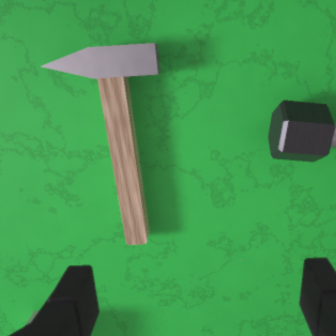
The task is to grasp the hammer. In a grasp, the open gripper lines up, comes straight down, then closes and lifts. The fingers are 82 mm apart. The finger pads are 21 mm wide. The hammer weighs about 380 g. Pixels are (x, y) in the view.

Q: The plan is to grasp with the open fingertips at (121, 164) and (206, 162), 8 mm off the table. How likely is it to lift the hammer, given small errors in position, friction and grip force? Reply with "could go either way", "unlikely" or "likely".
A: unlikely
